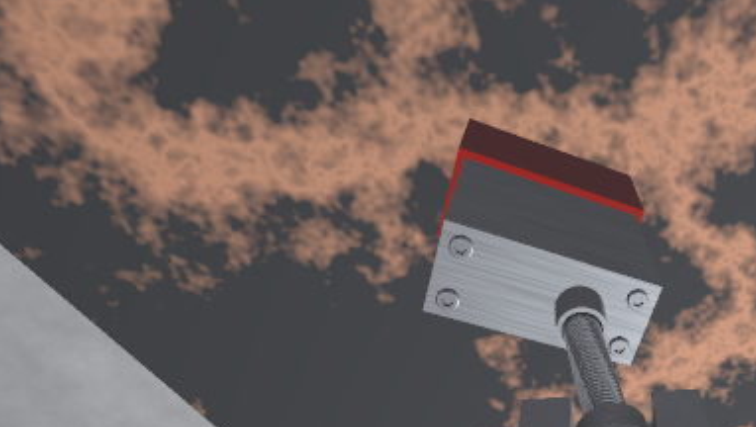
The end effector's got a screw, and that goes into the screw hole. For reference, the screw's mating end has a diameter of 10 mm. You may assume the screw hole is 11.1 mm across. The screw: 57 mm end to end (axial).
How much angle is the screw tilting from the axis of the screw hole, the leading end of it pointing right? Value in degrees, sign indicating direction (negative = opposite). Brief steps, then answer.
Leading end at [582, 331]
30 mm back along its center line: [598, 390]
If it were straight, that would be at [589, 391]
The difference has a component of 9.3 px right
At about 4.44 px/mm, that's 9.3 / 4.44 = 2.1 mm
Its back end leans asin(2.1 / 30) = 4° that way, so its leading end points left
Final answer: -4
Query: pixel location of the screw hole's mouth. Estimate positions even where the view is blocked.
[582, 331]
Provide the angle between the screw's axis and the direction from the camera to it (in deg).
27°
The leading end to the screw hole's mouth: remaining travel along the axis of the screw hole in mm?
2.0 mm
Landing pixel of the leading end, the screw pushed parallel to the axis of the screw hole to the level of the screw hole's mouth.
[581, 328]
